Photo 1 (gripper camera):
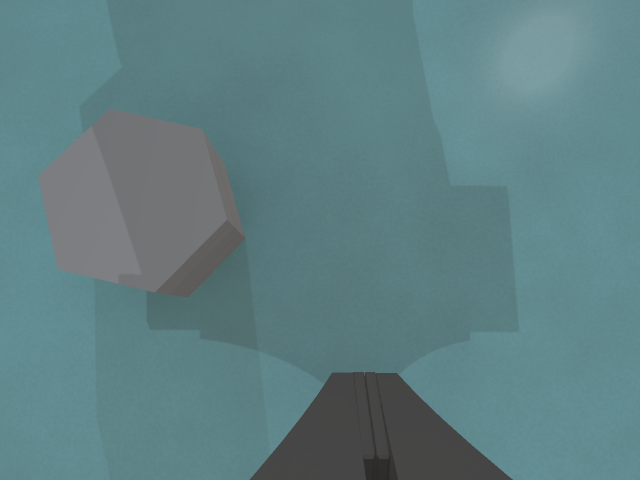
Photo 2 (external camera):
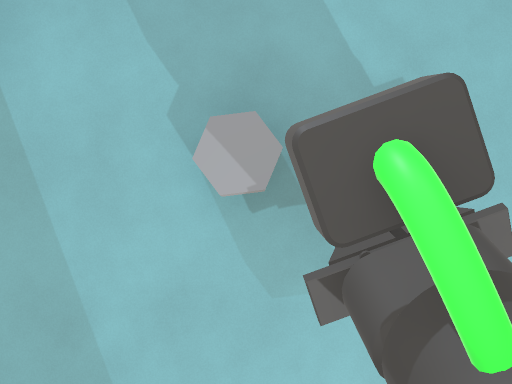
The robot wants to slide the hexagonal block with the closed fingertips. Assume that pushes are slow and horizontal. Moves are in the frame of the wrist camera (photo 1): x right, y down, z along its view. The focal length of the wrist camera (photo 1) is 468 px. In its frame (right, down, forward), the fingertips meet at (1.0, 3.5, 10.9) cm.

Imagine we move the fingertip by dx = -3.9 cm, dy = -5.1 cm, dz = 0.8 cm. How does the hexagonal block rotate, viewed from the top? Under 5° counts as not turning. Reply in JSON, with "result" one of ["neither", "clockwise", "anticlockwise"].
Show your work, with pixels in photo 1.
The push goes from (363, 391) to (204, 178).
In photo 1, it goes mostly up.
The center of mass is at (152, 210). Projected to the push's height, it's at (158, 214).
The push's line passes right of the center of mass.
Pushing up, right of the center of mass, turns it counterclockwise.
Answer: {"result": "anticlockwise"}
